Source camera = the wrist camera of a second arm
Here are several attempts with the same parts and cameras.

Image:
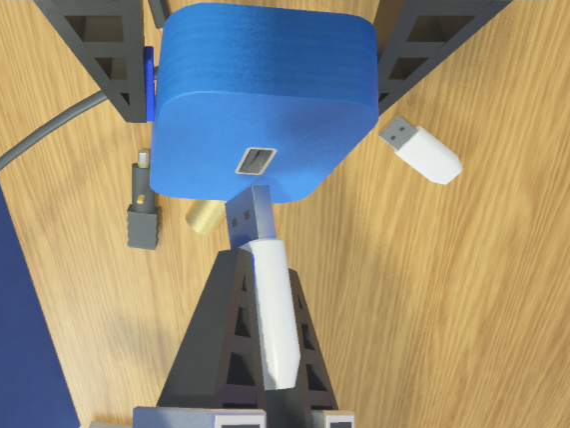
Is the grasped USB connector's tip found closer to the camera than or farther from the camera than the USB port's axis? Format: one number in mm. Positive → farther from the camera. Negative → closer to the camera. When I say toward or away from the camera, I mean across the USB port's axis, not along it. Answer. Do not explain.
6.6

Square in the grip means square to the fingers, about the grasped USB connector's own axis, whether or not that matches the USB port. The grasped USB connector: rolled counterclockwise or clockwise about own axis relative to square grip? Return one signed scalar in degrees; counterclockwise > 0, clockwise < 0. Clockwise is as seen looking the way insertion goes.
28

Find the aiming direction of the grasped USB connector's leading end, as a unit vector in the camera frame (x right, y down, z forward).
[-0.11, -0.98, 0.14]

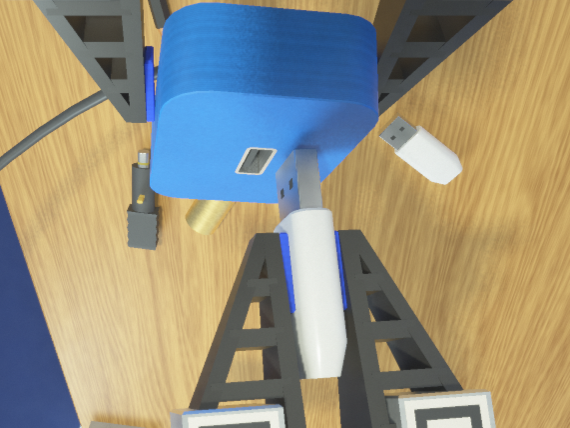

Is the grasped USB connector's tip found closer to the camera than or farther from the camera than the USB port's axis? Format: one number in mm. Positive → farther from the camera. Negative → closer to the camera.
-5.1

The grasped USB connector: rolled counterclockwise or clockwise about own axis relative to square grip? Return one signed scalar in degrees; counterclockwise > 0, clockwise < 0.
0

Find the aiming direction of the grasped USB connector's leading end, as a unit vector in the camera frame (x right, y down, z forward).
[-0.07, -0.99, 0.15]

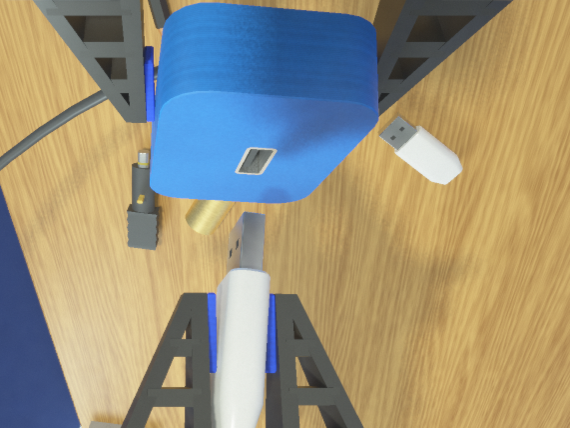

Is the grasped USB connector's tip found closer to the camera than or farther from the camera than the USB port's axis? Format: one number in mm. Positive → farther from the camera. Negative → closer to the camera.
-1.0

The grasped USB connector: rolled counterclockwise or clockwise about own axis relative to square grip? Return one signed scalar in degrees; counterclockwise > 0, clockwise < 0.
-1

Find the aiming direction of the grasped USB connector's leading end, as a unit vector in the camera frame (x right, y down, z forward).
[0.10, -0.96, 0.27]

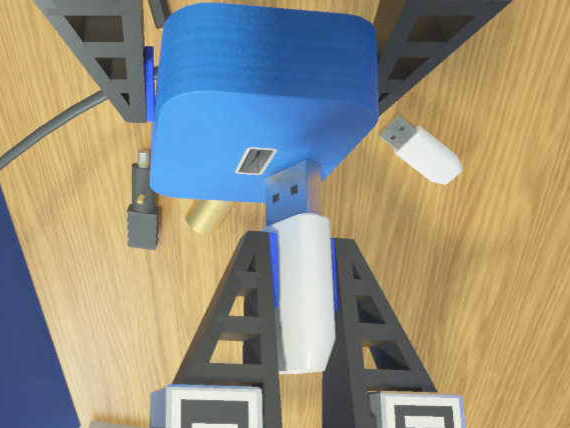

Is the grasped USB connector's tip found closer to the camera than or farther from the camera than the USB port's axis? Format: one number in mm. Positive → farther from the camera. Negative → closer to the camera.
4.0

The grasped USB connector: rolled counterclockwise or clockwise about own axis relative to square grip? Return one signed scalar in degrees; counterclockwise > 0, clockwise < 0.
-23

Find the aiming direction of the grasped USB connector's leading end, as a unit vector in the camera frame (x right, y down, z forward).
[0.02, -0.98, 0.22]

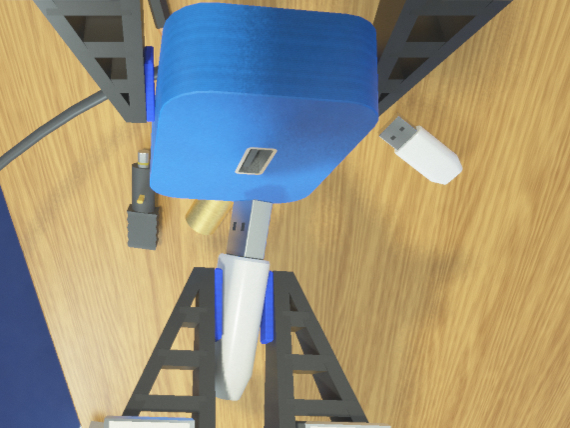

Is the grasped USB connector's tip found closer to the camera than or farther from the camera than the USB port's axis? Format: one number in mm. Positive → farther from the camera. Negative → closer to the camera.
4.4

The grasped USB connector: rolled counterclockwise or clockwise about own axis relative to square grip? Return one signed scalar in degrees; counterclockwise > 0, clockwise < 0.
-9

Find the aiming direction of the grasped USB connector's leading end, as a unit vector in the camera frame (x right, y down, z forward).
[0.14, -0.98, -0.11]

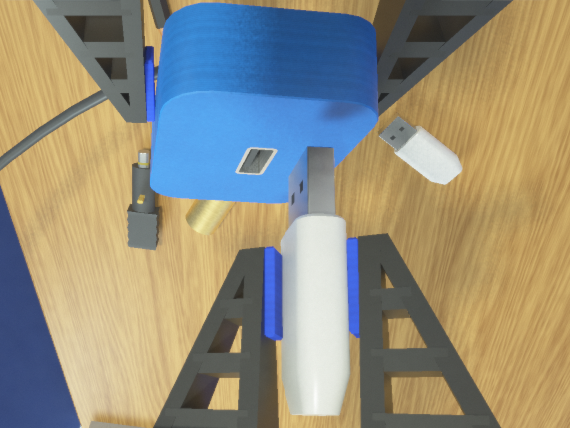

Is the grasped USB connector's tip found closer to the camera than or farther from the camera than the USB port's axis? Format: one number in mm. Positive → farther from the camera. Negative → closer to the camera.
-18.4

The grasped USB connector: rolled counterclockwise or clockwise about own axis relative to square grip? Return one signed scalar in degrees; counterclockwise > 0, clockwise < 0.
-30

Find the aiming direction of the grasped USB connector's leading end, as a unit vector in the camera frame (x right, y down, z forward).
[0.04, -0.98, 0.21]

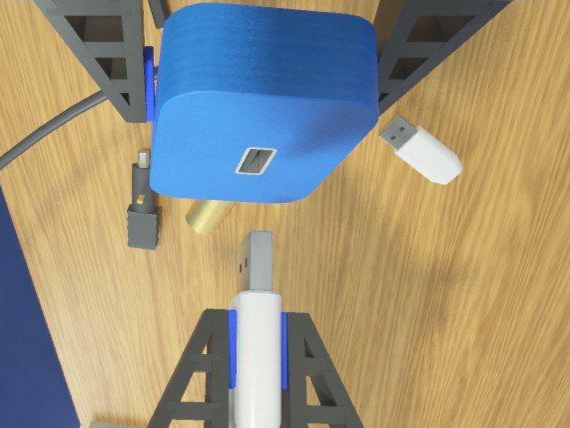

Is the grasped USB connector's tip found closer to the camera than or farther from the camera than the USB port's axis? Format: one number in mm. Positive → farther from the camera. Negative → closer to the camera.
0.0

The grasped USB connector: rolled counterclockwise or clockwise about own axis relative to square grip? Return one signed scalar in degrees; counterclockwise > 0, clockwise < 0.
0

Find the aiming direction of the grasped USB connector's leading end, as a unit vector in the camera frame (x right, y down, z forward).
[0.03, -0.99, 0.16]

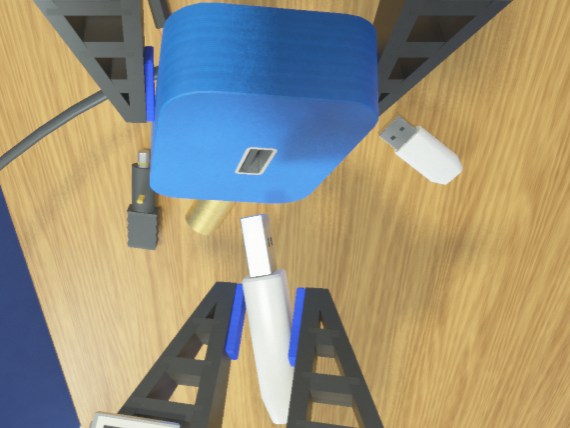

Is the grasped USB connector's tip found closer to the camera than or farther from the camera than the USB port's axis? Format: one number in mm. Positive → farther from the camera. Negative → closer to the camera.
-0.1

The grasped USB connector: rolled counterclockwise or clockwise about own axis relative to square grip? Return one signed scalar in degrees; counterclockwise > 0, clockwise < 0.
-4

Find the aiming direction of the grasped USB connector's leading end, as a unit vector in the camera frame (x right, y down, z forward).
[-0.18, -0.98, -0.10]
